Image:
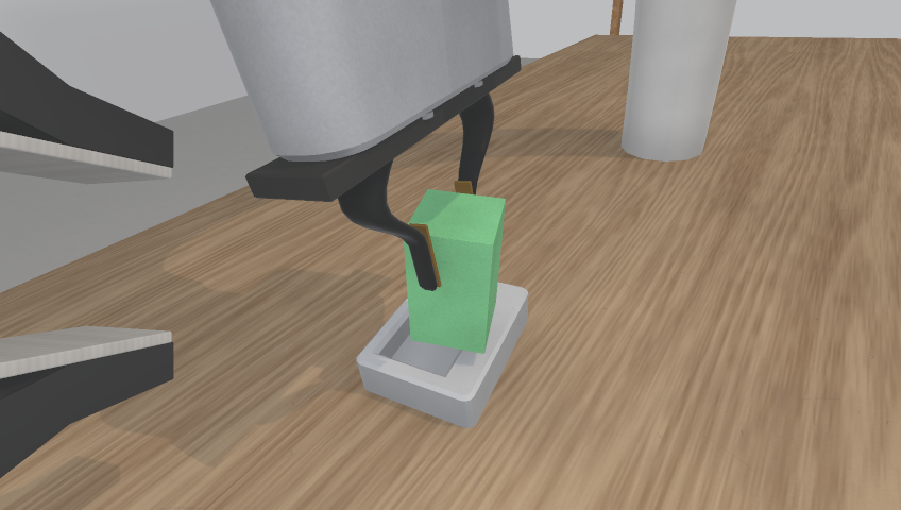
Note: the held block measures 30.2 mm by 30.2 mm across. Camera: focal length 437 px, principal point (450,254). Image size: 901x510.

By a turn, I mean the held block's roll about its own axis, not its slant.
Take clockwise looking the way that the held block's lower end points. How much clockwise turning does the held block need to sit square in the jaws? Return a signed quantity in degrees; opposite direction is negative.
13
